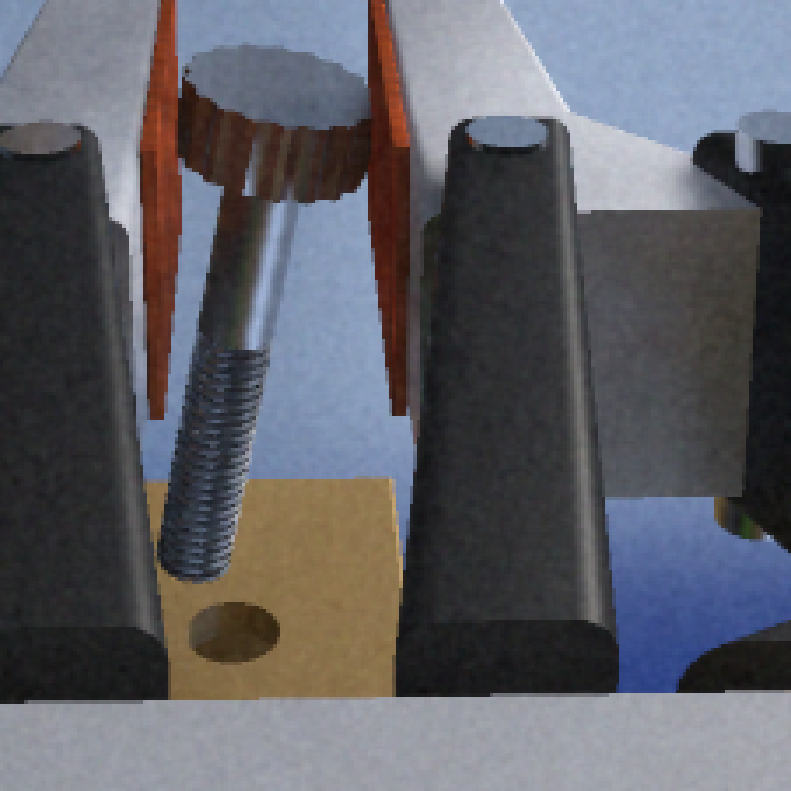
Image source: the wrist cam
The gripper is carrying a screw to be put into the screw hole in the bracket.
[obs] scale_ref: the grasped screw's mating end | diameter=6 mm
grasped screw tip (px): [192, 561]
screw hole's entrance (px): [232, 631]
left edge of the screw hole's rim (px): [185, 633]
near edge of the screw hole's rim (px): [234, 663]
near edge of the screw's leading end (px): [192, 585]
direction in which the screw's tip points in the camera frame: [-0.17, 0.94, 0.30]
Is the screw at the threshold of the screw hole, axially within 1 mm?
no
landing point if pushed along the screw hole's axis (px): [194, 632]
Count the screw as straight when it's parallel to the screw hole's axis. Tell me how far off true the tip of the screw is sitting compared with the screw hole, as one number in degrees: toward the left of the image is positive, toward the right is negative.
11°
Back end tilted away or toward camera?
toward
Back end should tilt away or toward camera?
away
